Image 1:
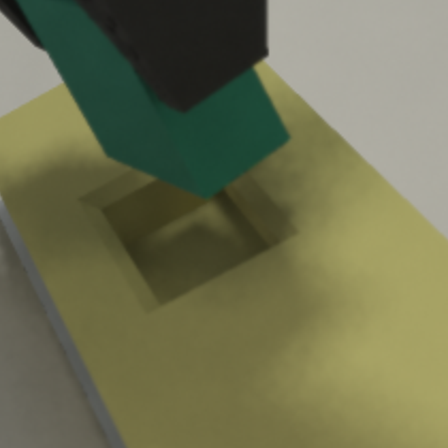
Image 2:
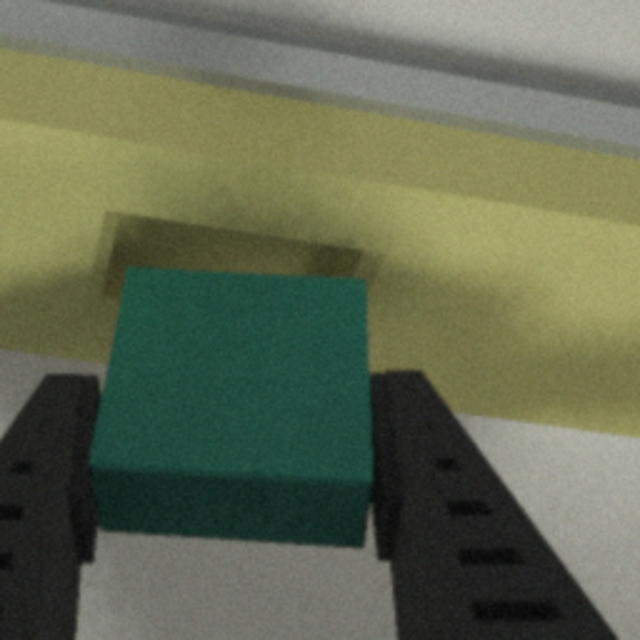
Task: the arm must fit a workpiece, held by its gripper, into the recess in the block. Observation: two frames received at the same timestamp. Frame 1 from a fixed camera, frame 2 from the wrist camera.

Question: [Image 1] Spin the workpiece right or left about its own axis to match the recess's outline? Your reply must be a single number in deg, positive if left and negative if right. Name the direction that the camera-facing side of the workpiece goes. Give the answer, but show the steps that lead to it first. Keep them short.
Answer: Across its leading end, its midline runs from [154, 179] to [235, 121]
Matched to the recess, that would run from [150, 176] to [239, 124]
So it's rolled about 13° right
Answer: 13
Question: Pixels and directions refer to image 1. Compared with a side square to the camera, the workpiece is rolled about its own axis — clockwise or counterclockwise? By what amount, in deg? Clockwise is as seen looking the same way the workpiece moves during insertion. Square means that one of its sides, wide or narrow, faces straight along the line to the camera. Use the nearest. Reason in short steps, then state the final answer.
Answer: Across its leading end, its midline runs from [154, 179] to [235, 121]
Square to the camera, that would run from [149, 175] to [240, 125]
So it's rolled about 18° counterclockwise
Answer: 18 degrees counterclockwise
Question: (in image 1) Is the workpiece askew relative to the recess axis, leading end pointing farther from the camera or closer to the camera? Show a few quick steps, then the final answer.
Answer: If it were straight, the workpiece would be seen about 63° from end-on
It's seen about 67° from end-on
Its tail end leans 67 - 63 = 4° farther from the camera, so its leading end points closer to the camera
Answer: Closer
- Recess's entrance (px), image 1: [180, 214]
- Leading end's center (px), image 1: [195, 150]
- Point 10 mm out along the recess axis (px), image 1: [146, 148]
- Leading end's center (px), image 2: [246, 305]
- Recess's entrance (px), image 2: [230, 286]
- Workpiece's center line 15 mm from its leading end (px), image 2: [237, 414]
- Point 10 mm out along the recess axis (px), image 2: [230, 350]
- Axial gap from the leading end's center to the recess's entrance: 7.1 mm
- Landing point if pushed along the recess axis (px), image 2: [245, 260]
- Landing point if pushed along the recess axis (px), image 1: [218, 197]
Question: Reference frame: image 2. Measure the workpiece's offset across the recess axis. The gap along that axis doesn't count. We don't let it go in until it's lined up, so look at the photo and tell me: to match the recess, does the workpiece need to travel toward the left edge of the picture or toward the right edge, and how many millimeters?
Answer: Toward the left edge, 1.9 mm
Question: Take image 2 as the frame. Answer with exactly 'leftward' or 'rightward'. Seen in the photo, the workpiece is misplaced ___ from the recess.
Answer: rightward
